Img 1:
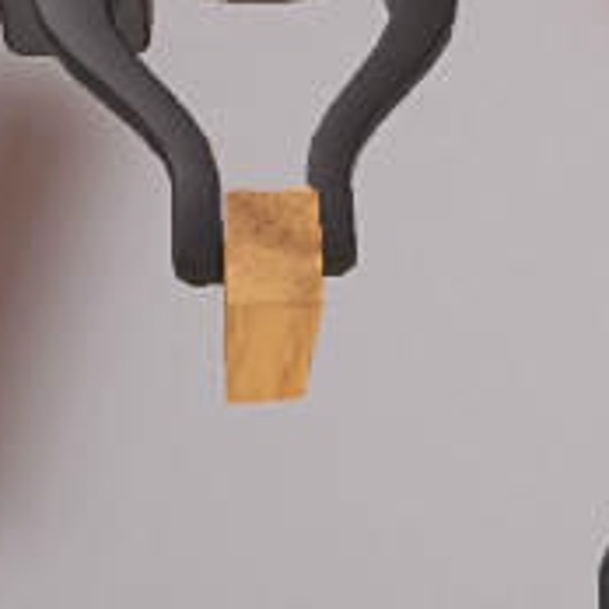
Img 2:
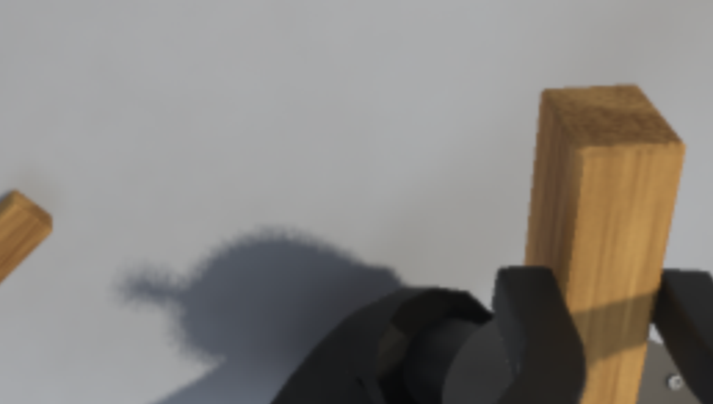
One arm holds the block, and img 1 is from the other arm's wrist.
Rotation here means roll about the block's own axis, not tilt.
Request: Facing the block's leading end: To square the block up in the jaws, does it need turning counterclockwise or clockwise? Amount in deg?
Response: Counterclockwise, 5 deg
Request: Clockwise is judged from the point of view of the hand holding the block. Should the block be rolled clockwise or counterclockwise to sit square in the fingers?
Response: Clockwise
